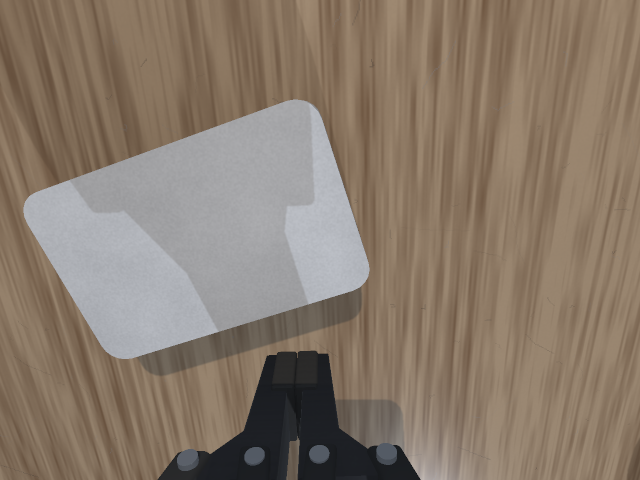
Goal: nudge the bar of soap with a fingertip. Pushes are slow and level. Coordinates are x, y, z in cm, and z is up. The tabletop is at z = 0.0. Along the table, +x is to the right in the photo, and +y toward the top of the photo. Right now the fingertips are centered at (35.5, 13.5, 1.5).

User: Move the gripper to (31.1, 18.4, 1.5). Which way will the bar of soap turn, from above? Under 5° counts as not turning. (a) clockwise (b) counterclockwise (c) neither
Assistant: a
